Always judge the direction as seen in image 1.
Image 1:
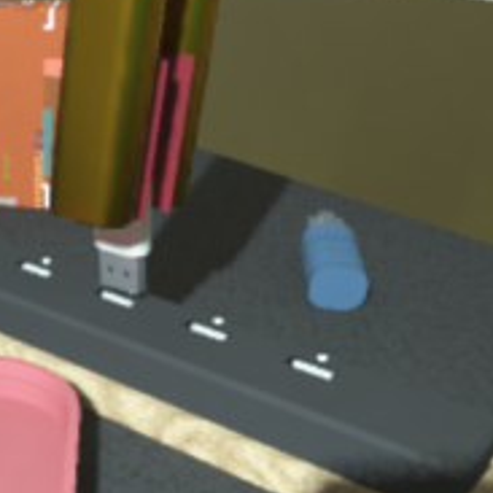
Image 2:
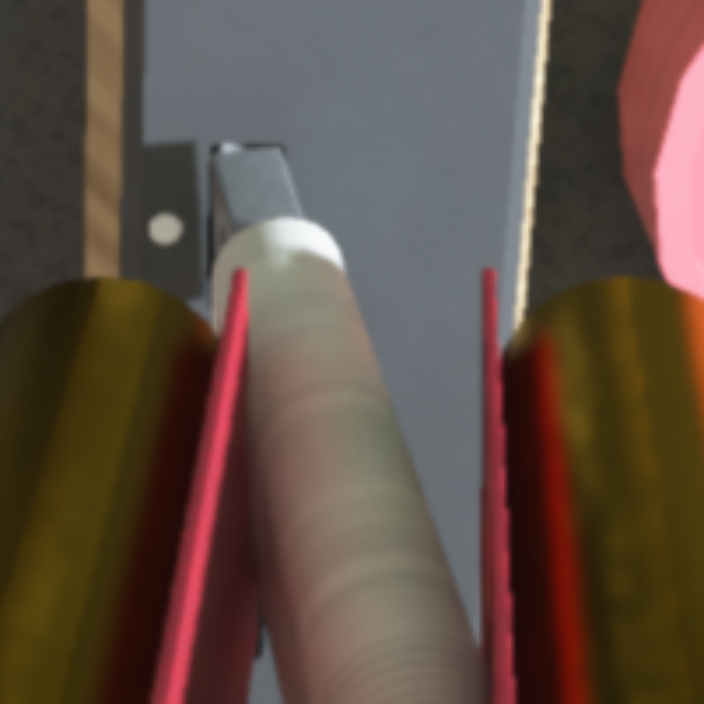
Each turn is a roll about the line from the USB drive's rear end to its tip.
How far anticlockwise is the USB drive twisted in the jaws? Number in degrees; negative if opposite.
0
